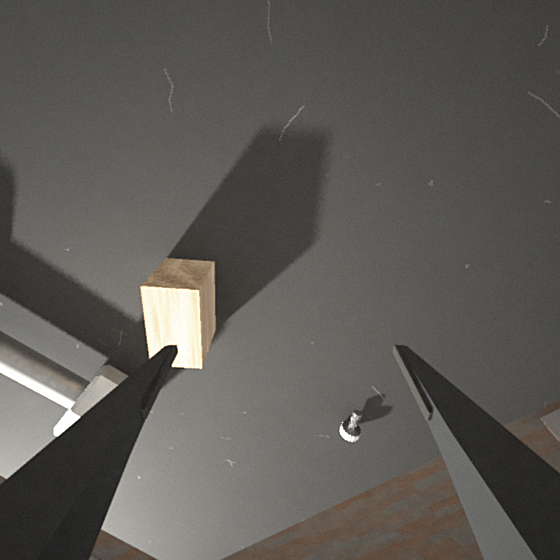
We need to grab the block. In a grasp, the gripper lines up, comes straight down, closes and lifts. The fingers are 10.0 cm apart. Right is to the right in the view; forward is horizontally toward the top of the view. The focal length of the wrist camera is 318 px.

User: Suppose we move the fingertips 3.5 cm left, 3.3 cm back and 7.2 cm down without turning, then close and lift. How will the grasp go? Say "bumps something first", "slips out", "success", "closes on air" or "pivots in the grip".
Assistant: bumps something first

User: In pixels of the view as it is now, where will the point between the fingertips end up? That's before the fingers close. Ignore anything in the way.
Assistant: [235, 323]
